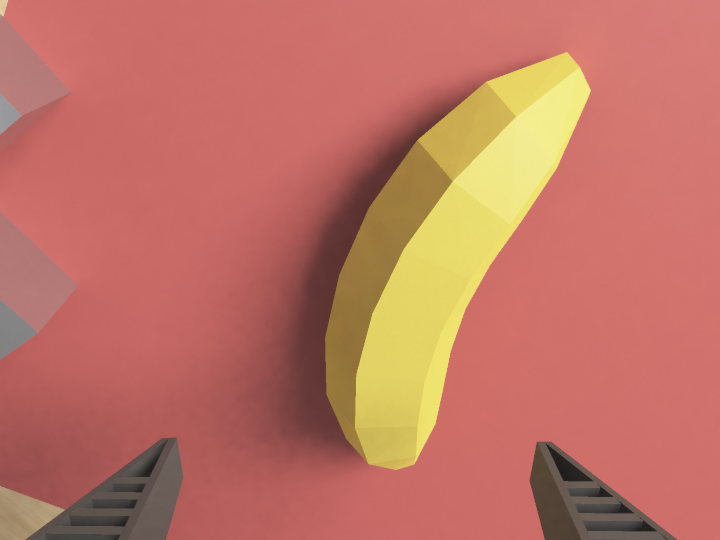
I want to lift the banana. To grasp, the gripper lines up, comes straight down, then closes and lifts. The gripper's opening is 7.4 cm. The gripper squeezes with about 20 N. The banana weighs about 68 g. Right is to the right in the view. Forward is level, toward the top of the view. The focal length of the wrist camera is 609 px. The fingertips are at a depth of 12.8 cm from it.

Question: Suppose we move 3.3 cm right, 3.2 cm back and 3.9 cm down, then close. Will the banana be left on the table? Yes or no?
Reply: Yes

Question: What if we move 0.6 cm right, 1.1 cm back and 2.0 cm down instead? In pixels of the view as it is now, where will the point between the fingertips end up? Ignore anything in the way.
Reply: [381, 433]

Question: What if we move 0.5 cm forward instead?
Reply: [356, 441]
